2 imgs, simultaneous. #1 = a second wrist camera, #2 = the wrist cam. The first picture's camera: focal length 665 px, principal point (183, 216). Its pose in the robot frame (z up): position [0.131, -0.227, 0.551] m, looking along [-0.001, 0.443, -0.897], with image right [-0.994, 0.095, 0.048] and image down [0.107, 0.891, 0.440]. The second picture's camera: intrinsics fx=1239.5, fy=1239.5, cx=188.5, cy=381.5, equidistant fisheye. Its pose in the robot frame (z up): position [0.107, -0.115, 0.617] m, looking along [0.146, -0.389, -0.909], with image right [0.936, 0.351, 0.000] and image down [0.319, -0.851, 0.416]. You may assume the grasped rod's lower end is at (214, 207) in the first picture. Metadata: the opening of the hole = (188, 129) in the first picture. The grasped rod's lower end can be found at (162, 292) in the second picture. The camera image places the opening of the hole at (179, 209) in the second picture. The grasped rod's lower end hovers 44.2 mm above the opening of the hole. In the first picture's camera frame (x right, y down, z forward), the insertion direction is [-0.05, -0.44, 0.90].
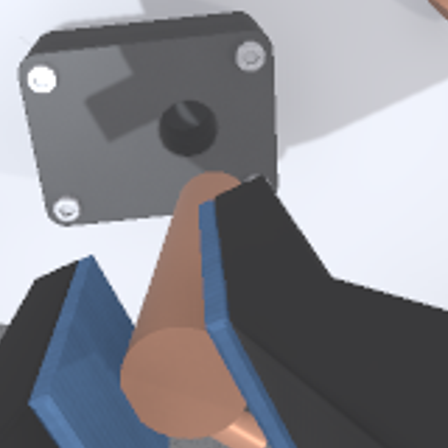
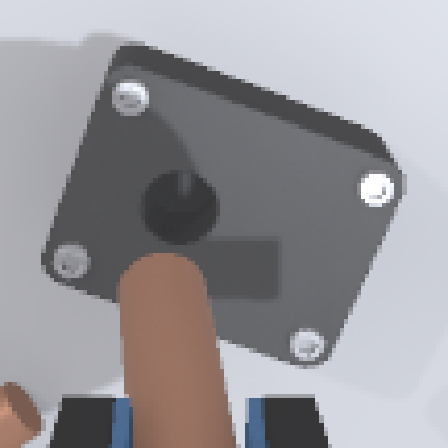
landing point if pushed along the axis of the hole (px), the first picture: (197, 127)
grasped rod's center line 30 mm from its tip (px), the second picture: (178, 408)
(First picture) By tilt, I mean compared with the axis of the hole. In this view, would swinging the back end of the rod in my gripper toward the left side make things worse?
Yes
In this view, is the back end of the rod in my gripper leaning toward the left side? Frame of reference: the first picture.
Yes
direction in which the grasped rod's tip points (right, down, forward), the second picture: [-0.08, -0.56, 0.83]
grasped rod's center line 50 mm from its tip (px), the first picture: (188, 362)
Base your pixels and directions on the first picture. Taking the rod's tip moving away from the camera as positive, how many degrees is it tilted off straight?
8°
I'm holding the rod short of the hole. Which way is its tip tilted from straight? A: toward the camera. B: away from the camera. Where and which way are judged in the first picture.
B
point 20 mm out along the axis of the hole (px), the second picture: (179, 243)
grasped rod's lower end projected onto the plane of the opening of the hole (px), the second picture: (167, 207)
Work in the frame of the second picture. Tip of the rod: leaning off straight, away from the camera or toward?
Toward
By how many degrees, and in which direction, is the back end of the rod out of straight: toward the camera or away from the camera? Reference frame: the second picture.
9°, away from the camera
